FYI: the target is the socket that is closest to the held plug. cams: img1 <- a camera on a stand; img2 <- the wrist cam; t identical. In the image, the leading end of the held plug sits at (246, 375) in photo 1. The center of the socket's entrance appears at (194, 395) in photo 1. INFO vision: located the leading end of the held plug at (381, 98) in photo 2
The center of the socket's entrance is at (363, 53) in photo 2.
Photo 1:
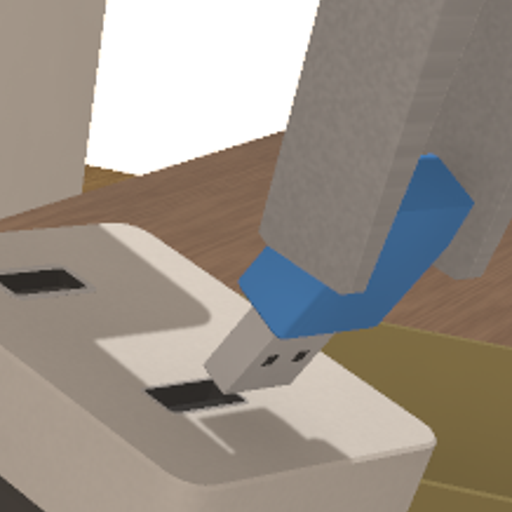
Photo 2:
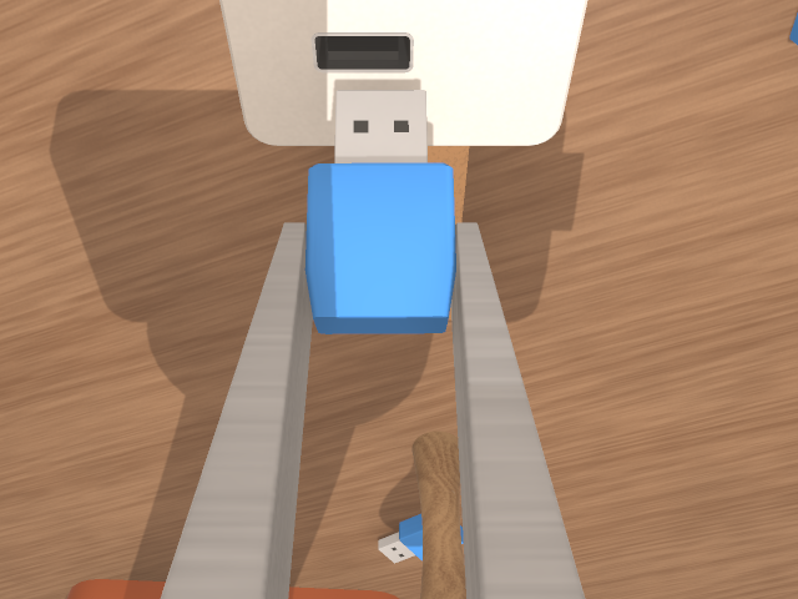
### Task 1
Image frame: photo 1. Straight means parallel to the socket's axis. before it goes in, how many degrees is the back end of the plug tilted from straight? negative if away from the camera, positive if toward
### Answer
+11°
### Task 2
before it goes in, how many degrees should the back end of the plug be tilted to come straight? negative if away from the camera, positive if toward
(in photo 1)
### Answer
-11°
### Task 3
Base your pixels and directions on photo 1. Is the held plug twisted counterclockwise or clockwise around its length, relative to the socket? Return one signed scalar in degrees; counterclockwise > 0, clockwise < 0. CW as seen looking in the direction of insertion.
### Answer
0
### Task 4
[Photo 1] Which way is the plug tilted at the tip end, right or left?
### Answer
Left
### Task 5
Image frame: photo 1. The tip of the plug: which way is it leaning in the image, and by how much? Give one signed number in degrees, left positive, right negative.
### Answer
16°
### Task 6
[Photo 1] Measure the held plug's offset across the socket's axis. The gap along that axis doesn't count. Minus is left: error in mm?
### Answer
5 mm
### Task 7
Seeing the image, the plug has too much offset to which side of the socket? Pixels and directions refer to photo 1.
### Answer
The right
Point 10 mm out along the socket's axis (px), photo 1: (223, 319)
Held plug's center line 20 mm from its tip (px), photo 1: (347, 258)
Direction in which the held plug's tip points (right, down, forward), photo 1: [-0.50, 0.65, 0.57]
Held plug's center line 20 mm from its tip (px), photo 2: (381, 234)
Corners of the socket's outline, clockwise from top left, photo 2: (314, 35), (410, 35), (409, 69), (317, 69)
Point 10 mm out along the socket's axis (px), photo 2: (360, 99)
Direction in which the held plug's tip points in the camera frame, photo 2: [-0.01, -0.95, 0.31]
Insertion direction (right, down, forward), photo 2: [0.00, -0.79, 0.62]
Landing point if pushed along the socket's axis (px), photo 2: (381, 77)
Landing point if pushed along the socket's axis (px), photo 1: (232, 410)
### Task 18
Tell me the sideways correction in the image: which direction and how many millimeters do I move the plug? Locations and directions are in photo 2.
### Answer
Left, 3 mm
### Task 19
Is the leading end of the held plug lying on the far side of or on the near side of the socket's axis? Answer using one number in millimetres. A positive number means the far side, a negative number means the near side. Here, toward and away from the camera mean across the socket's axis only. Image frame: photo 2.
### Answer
4
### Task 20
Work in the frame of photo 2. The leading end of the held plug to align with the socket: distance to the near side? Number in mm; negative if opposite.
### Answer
4
